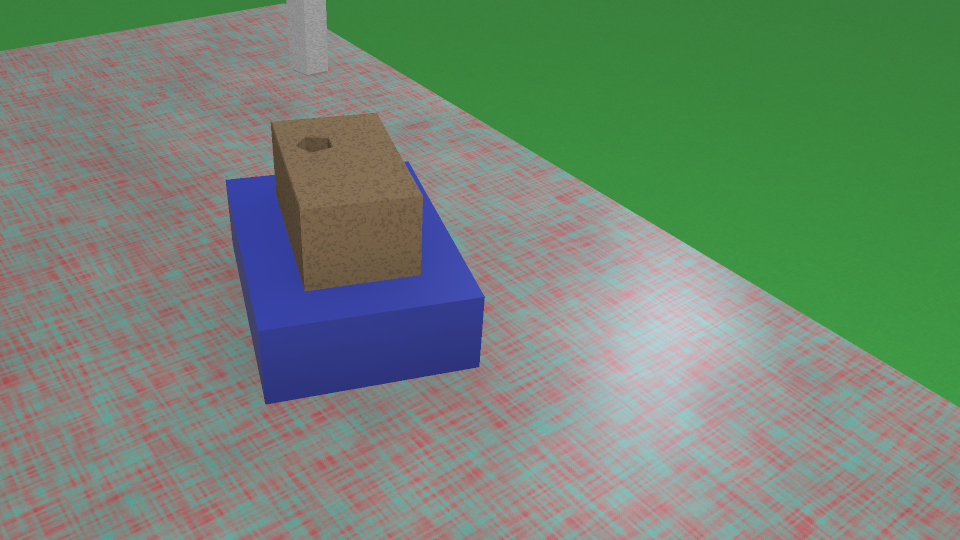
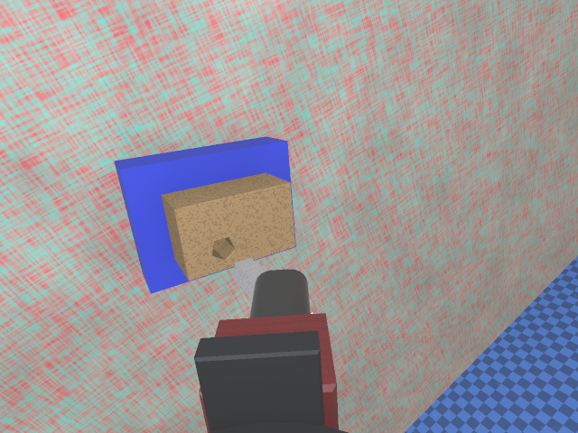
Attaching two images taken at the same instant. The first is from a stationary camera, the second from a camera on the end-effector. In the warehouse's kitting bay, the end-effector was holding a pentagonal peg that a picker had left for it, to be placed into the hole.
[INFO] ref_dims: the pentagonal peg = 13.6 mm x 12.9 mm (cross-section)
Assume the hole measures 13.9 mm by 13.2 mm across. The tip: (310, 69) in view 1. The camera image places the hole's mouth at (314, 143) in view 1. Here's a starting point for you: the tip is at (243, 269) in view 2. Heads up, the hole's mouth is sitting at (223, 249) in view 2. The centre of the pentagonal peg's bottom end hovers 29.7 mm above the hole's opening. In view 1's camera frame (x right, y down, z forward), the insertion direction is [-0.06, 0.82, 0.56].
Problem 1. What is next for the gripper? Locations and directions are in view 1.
It's lined up and straight, so slide it straight in.
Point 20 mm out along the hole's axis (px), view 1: (311, 94)
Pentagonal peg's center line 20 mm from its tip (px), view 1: (307, 15)
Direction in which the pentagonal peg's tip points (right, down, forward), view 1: [-0.06, 0.82, 0.57]
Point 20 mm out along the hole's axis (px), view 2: (236, 262)
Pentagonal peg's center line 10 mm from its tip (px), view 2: (251, 277)
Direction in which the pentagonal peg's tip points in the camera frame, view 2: [-0.50, -0.27, 0.82]
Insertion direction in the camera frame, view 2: [-0.49, -0.27, 0.83]
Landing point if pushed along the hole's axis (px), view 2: (223, 249)
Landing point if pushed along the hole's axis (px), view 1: (313, 143)
